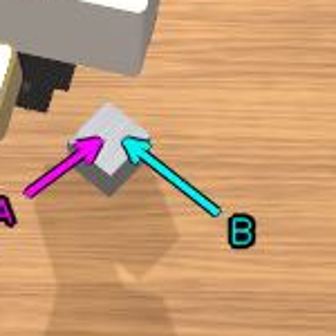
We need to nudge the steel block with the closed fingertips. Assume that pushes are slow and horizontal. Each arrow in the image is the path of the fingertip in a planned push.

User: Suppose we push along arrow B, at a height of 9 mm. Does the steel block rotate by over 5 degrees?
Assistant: Yes

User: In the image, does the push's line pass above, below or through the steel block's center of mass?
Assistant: Above it

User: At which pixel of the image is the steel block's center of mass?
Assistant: [108, 149]

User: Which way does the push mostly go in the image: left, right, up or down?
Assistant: left

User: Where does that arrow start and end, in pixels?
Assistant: From [216, 211] to [127, 141]
